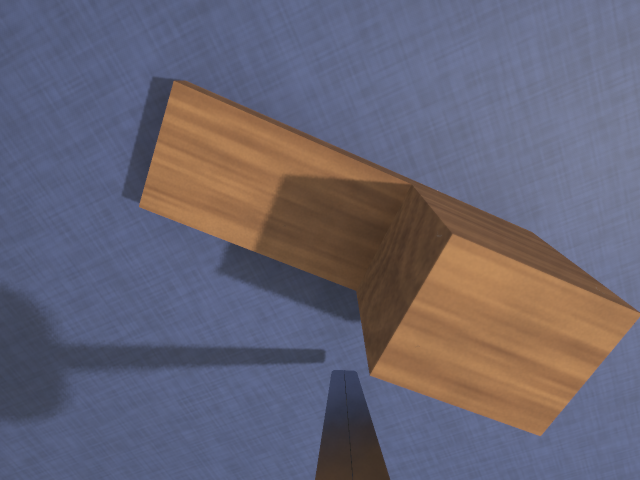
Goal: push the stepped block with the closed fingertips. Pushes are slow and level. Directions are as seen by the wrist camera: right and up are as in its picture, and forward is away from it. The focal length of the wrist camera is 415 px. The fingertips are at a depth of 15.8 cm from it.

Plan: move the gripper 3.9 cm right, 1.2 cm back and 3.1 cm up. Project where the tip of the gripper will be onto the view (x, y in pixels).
(455, 299)

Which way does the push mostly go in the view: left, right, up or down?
right

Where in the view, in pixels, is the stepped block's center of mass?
(418, 266)

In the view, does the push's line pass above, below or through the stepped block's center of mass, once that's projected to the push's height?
Below it

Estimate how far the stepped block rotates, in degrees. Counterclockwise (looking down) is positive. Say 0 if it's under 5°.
17
